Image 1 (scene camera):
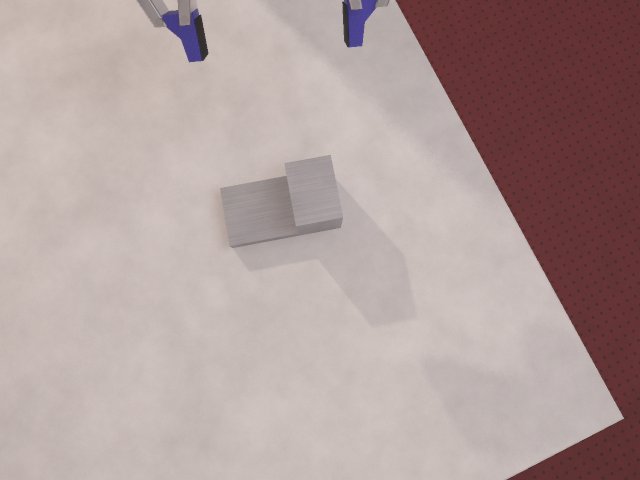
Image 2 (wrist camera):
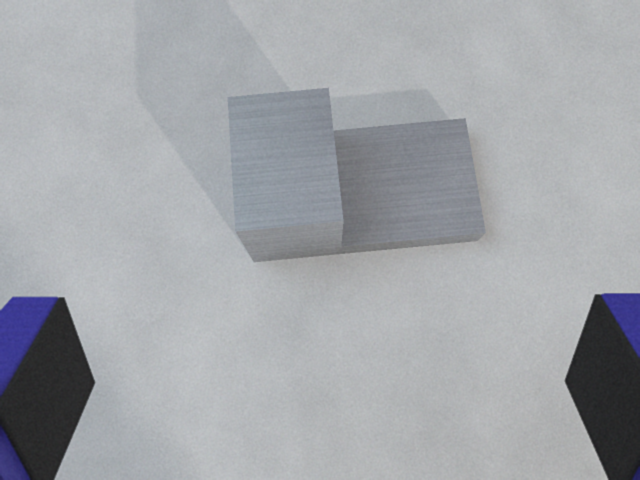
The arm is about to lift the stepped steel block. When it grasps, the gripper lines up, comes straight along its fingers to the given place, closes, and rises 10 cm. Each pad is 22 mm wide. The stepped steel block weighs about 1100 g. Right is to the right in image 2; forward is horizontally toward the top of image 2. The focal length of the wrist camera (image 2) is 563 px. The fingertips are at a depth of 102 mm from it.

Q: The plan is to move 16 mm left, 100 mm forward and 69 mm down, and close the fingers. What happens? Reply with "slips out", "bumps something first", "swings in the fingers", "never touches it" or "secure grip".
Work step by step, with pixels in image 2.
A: Open fingertips: [151, 64] and [412, 61]
Their height above the table: 68 mm
Way in: clear.
Between the pads: nothing. They close 12 mm to the side of it.
Answer: never touches it
